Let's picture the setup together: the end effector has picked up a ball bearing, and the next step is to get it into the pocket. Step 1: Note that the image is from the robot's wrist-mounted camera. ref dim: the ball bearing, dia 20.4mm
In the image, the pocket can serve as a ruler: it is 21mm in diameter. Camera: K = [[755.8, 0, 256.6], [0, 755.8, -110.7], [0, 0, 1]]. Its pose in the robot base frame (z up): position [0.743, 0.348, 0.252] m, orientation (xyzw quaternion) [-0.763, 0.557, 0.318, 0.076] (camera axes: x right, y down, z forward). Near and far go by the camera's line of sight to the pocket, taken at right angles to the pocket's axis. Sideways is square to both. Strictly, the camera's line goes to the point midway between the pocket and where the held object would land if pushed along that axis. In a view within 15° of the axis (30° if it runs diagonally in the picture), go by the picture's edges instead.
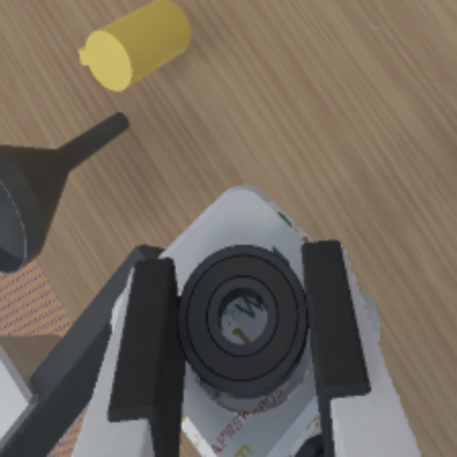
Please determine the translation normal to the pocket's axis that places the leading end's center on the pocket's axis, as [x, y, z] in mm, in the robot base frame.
[0.0, -0.1, 0.0]
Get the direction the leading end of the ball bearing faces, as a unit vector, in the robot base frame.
[-0.87, 0.10, -0.49]
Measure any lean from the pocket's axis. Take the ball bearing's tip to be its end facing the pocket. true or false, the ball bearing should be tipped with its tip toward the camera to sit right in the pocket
true
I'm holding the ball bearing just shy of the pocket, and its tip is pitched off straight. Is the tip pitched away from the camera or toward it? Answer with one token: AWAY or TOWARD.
AWAY
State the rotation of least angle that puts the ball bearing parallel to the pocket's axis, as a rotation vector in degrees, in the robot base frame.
[-3, 3, 5]
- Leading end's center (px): (245, 323)
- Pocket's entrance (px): (250, 336)
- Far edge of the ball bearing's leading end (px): (222, 260)
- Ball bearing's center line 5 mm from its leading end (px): (243, 317)
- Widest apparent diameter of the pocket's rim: 141 px
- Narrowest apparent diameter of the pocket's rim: 124 px
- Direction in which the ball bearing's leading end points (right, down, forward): [0.05, 0.63, 0.78]
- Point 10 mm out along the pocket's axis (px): (243, 318)
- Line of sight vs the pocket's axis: 15.1°
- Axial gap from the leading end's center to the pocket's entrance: 7.2 mm
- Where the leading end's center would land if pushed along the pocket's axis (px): (249, 336)
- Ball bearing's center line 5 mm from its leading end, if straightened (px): (241, 314)
